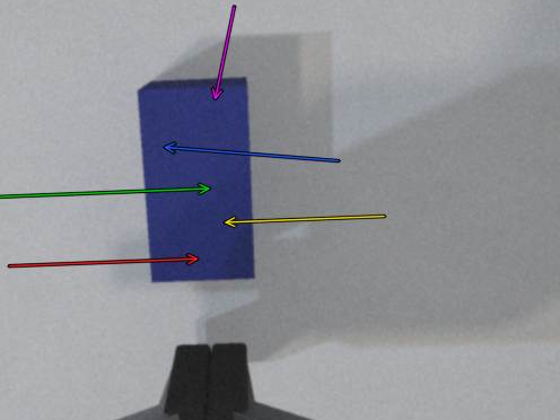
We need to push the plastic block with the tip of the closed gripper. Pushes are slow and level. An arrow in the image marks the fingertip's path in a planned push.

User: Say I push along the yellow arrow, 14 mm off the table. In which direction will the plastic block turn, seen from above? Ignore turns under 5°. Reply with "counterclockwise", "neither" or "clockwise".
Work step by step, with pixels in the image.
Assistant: The push goes from [384, 216] to [225, 222].
In the image, it goes mostly left.
The center of mass is at [200, 175]. Projected to the push's height, it's at [199, 180].
The push's line passes below the center of mass.
Pushing left, below the center of mass, turns it clockwise.
Answer: clockwise
